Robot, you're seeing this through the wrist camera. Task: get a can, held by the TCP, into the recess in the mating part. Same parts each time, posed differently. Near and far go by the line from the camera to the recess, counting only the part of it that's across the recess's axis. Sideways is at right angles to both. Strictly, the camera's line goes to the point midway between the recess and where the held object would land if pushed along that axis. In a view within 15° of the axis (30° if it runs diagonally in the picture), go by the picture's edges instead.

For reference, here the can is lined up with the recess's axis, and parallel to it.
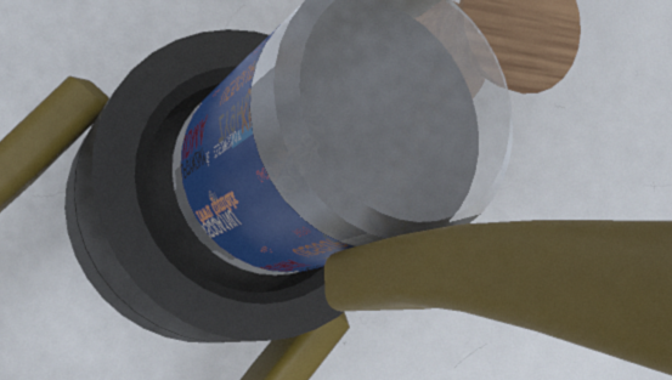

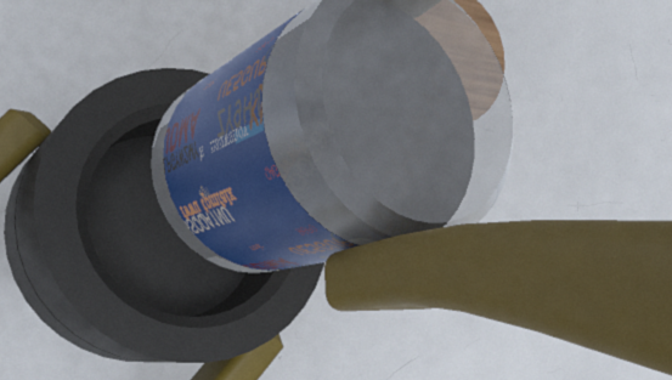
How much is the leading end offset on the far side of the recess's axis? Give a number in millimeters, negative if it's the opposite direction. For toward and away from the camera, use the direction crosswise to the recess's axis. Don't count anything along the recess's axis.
3
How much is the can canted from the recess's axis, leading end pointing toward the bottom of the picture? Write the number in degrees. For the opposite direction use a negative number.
-1
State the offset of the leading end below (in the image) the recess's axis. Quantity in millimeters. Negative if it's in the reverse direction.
-3
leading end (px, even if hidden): (244, 177)
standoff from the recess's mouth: 17 mm

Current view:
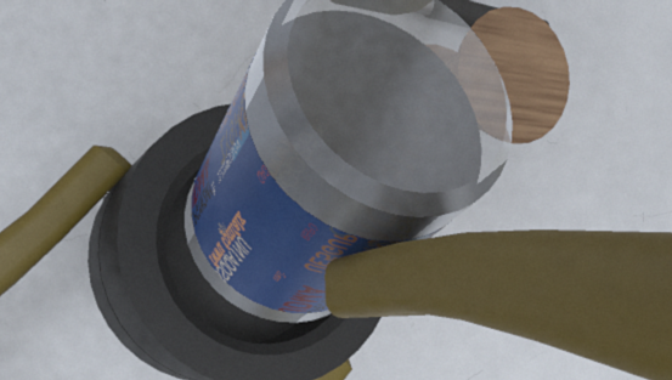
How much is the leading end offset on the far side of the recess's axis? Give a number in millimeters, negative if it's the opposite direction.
-3
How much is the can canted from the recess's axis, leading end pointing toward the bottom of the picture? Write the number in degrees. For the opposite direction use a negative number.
14
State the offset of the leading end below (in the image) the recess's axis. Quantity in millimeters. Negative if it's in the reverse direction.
-1
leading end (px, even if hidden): (280, 233)
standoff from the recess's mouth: 14 mm

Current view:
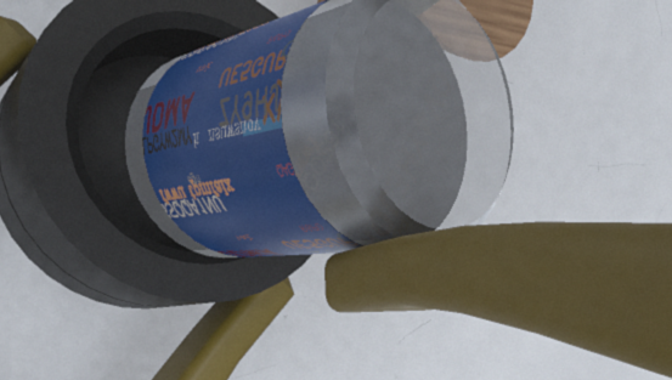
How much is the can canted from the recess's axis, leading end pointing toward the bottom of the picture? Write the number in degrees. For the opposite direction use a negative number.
-8
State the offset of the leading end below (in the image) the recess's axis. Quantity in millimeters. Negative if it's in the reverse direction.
3
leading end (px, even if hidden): (215, 158)
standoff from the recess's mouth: 3 mm

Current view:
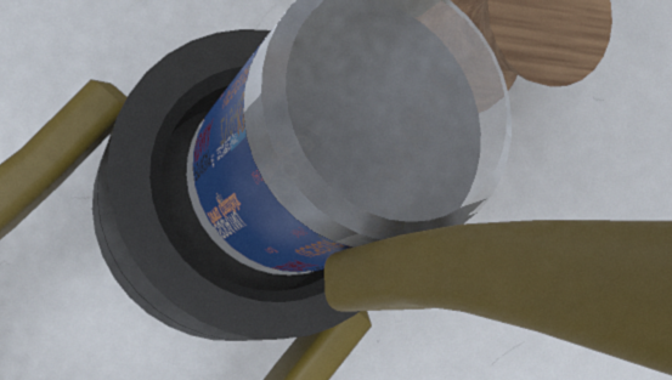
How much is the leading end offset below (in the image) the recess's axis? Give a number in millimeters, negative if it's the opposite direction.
0
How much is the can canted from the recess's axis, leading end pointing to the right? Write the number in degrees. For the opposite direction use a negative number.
0
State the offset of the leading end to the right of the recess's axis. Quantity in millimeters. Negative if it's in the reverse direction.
0
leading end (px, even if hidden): (281, 182)
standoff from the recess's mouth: 2 mm

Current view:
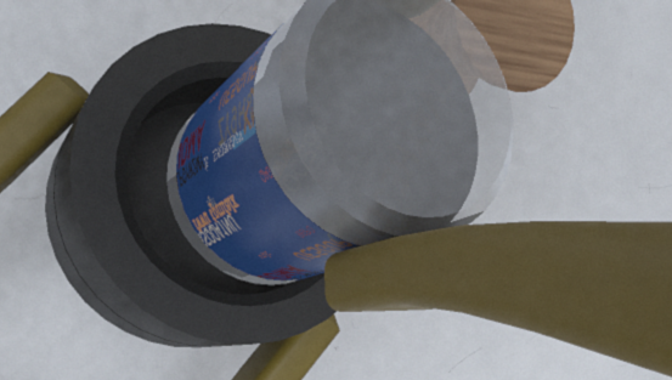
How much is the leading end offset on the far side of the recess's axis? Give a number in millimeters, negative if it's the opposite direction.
1
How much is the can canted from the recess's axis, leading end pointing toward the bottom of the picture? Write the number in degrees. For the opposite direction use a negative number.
1
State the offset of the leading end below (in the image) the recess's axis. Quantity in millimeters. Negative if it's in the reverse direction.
2
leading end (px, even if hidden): (261, 191)
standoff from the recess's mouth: 1 mm
